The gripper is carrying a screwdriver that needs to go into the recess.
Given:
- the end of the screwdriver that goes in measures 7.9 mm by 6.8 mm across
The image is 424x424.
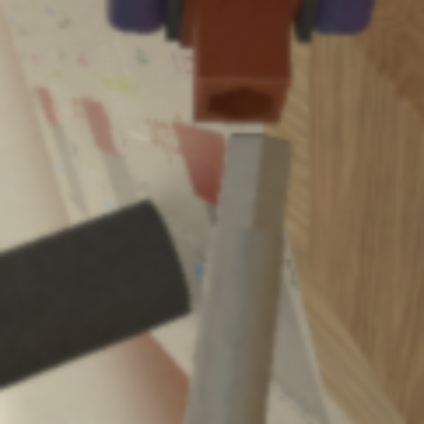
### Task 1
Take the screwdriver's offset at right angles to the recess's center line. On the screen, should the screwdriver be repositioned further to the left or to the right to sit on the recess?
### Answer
It should be repositioned further to the left.
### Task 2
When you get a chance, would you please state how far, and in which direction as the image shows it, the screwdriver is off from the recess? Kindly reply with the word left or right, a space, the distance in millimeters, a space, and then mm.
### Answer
right 2 mm
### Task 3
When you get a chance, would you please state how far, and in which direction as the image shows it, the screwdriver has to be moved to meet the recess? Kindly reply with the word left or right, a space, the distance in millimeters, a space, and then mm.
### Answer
left 2 mm
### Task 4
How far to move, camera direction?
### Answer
1 mm toward the camera.
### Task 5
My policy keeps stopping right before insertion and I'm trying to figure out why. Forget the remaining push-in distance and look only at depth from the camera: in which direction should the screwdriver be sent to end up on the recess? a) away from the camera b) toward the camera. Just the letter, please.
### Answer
b
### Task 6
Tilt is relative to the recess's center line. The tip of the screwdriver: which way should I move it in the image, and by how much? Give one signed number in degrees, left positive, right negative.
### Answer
9°
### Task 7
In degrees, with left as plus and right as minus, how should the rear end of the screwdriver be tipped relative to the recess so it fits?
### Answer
-9°
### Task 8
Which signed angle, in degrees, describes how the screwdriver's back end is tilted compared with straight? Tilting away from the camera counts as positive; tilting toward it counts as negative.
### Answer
+10°
